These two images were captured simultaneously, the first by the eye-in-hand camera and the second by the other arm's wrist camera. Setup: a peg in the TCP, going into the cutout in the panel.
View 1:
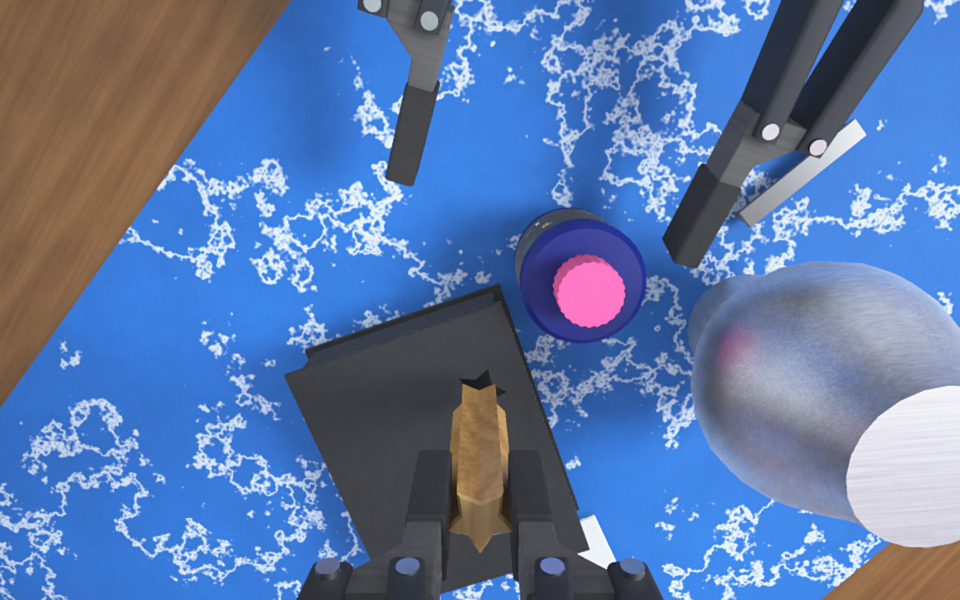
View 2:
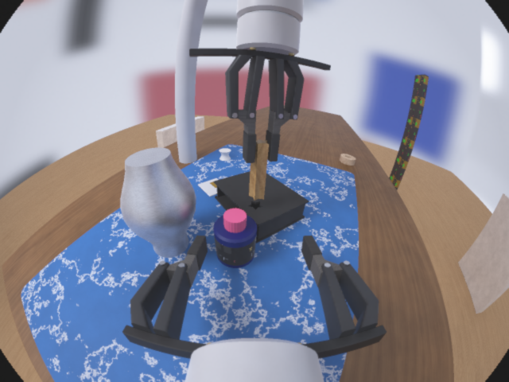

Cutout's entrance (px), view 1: x=480, y=392
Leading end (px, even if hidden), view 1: x=479, y=403
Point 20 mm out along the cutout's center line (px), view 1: x=480, y=417
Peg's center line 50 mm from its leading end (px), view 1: x=479, y=485
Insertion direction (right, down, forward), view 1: [0.00, -0.26, 0.96]
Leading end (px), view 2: x=257, y=196
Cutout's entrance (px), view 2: x=255, y=205
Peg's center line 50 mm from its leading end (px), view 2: x=260, y=155
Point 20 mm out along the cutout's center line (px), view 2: x=256, y=190
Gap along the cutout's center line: 13.3 mm
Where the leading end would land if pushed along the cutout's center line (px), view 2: x=256, y=205
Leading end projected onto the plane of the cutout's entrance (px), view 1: x=479, y=387
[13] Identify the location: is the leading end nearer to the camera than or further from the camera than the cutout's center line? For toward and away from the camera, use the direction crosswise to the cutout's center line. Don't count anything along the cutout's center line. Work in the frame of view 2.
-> Nearer
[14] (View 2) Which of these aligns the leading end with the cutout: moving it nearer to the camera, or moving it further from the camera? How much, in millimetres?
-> Further, 1.6 mm
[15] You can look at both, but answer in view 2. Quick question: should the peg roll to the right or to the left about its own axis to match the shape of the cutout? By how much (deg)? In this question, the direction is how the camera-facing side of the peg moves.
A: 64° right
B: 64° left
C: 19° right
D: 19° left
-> C
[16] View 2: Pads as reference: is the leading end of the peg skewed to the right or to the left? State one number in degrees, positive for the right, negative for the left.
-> 0
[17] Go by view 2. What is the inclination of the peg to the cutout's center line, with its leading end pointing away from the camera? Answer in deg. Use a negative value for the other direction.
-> 0
